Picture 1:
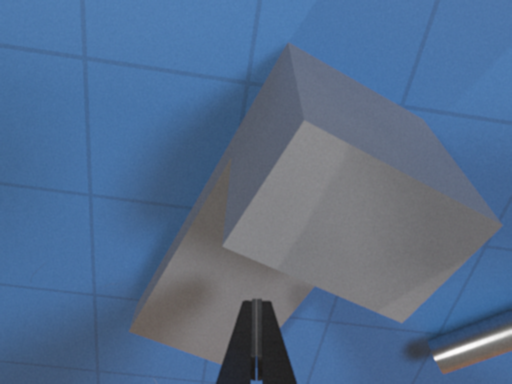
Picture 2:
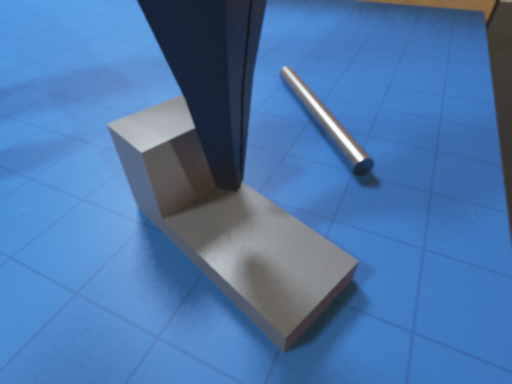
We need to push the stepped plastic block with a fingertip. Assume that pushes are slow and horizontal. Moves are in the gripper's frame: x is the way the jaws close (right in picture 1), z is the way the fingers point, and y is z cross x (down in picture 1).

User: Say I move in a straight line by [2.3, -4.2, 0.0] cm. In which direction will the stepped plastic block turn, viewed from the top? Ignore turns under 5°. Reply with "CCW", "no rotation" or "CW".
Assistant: no rotation

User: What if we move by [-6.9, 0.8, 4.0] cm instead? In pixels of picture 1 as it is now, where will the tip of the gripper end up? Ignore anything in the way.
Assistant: [89, 250]

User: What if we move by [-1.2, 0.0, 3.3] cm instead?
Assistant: [225, 246]

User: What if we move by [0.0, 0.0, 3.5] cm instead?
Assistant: [257, 243]

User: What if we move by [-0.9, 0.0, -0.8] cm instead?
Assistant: [227, 329]
